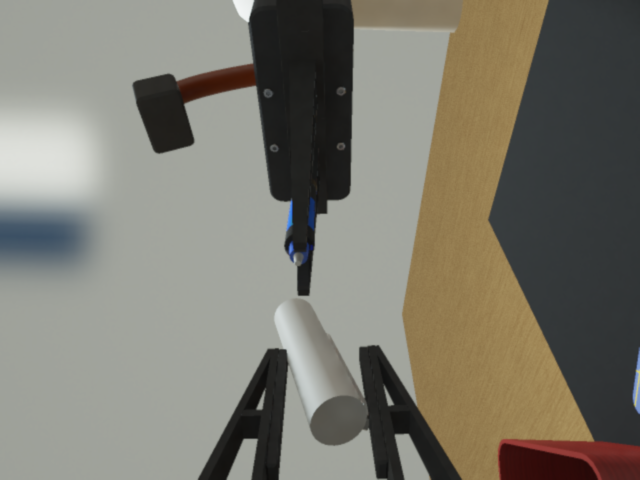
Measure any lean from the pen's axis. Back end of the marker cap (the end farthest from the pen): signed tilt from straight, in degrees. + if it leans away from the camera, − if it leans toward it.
-11°
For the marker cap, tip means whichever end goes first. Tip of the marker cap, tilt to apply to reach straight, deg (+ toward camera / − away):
11°
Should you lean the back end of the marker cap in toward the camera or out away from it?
away
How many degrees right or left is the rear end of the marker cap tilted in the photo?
13° right.
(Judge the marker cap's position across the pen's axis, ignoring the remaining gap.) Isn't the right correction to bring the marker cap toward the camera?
Yes
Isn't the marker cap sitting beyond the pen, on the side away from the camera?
Yes
